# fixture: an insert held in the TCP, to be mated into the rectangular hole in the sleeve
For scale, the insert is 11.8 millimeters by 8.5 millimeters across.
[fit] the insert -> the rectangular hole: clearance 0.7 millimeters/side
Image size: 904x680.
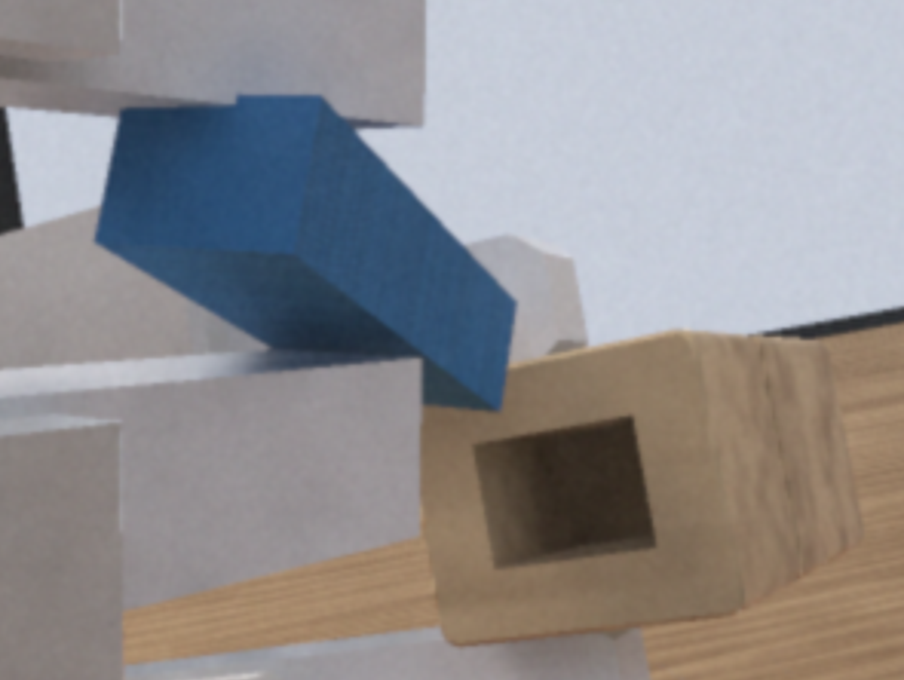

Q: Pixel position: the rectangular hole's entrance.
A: [561, 494]
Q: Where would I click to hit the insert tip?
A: [434, 350]
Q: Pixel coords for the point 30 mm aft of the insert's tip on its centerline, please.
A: [277, 227]
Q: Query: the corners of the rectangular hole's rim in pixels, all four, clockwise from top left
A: [472, 444], [632, 414], [657, 547], [494, 570]
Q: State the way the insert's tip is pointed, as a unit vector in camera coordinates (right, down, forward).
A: [0.36, 0.22, 0.91]
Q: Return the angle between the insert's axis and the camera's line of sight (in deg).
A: 23°
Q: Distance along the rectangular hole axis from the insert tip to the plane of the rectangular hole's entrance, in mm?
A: 4.4 mm
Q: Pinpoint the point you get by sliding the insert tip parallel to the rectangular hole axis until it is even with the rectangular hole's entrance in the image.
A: [458, 351]
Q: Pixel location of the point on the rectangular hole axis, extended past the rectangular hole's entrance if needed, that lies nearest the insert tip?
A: [540, 498]
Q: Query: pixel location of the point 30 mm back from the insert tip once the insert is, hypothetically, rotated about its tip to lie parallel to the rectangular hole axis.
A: [215, 345]
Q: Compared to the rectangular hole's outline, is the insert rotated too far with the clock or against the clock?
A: with
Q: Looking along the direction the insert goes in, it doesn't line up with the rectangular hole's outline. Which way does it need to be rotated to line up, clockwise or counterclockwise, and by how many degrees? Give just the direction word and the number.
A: counterclockwise 15
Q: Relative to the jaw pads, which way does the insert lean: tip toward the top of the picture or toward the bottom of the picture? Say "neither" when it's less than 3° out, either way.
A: Down
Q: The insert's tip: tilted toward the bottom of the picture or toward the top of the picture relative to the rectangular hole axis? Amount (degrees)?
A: Down, 13°
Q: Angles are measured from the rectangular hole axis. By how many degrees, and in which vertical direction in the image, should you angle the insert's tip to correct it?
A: 13° up
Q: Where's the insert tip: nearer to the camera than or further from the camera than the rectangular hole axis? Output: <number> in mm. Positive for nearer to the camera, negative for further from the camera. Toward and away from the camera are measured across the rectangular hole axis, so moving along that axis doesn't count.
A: -7.6
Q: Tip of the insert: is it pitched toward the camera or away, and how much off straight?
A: Away, 8°
